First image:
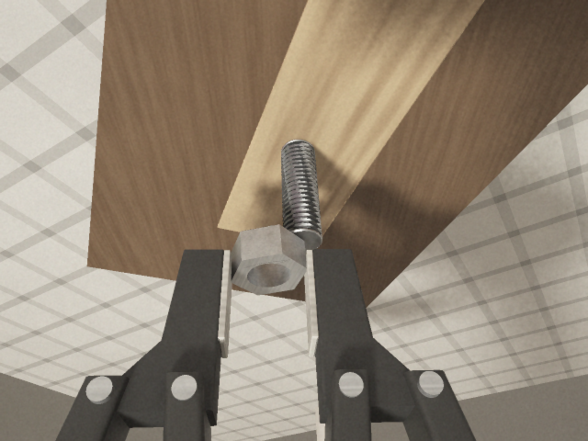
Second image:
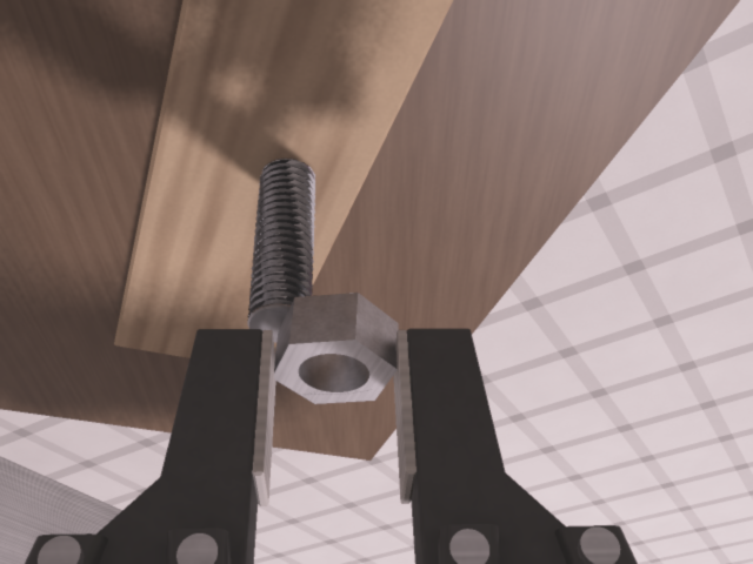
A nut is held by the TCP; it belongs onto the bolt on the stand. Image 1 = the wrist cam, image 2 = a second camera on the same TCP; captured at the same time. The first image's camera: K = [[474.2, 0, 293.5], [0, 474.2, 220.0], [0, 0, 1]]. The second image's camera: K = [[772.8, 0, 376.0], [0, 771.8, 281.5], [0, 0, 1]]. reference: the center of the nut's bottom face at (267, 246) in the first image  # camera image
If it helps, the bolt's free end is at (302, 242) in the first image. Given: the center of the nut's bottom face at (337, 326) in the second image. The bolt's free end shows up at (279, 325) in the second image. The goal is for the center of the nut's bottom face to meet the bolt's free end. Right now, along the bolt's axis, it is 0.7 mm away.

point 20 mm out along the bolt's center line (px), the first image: (307, 315)
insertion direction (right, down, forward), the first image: [-0.03, -0.78, 0.63]
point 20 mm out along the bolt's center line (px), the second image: (272, 445)
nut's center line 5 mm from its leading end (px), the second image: (335, 353)
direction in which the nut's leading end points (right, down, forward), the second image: [0.03, -0.77, 0.63]
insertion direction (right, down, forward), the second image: [-0.03, -0.78, 0.63]
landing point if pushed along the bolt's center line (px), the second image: (337, 322)
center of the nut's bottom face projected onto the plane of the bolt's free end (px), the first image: (267, 244)
